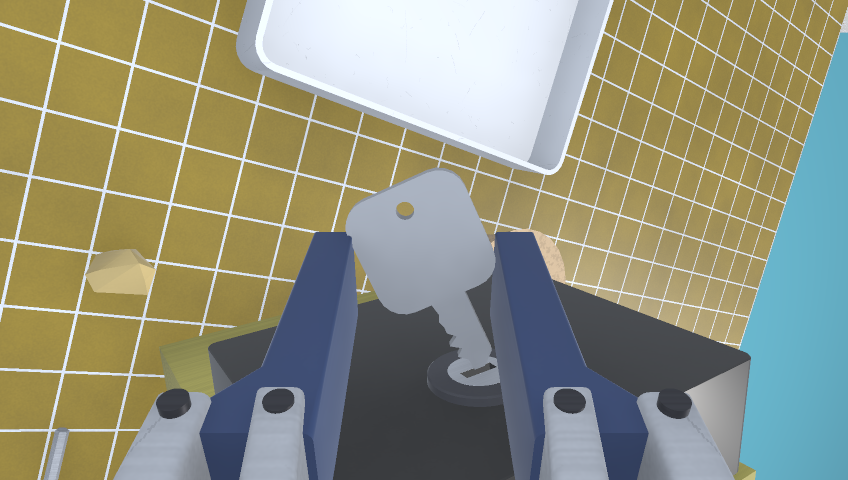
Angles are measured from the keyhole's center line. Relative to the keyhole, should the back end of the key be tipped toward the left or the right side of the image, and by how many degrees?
Toward the right side, 22 degrees
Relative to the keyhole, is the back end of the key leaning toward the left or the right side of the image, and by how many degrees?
Toward the left side, 22 degrees
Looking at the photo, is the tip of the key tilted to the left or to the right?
To the right.
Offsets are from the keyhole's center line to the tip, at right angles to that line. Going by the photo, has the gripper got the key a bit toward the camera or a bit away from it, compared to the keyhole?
A bit away from the camera, 1.3 mm.
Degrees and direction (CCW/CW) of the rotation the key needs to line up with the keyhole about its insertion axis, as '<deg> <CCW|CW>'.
33 CCW
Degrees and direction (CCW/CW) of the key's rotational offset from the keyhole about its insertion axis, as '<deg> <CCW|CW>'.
33 CW
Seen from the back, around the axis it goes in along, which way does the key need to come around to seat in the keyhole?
Counterclockwise
